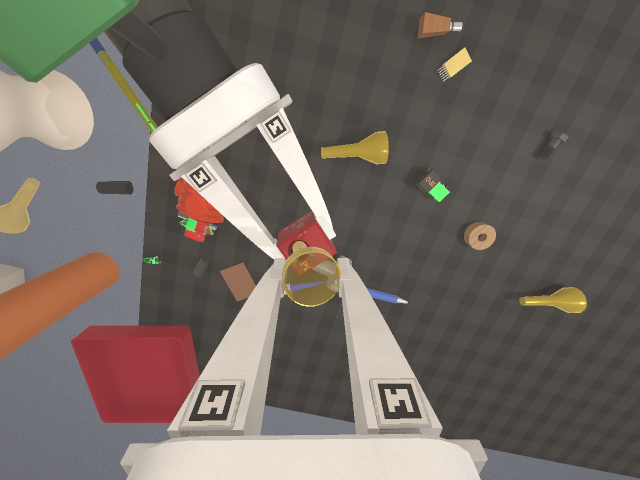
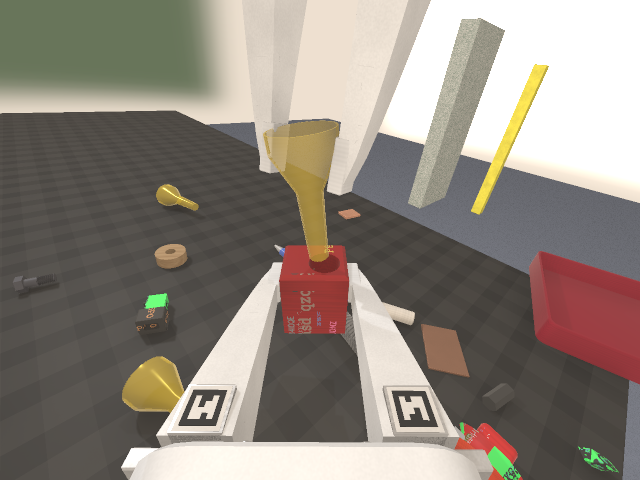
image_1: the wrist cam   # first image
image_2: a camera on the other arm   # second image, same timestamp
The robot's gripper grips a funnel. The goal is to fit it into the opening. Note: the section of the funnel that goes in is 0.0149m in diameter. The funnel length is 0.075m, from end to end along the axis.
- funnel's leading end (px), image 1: (299, 247)
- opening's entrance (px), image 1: (298, 250)
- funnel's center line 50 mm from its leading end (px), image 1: (307, 266)
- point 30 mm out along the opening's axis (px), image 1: (298, 262)
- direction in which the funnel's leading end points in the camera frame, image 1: [-0.18, -0.24, 0.96]
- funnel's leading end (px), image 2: (318, 255)
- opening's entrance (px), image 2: (324, 262)
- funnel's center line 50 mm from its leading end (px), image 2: (307, 178)
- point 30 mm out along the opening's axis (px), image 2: (325, 222)
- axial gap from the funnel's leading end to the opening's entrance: 9 mm
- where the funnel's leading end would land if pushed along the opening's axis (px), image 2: (318, 267)
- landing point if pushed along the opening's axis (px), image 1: (299, 244)
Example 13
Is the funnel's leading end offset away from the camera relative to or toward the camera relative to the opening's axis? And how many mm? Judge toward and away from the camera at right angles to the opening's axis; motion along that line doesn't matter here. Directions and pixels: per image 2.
toward, 5 mm
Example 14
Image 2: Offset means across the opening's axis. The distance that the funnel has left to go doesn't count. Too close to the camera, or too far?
Too close.
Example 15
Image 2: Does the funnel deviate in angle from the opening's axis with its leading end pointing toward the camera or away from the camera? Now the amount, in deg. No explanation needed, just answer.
toward, 1°
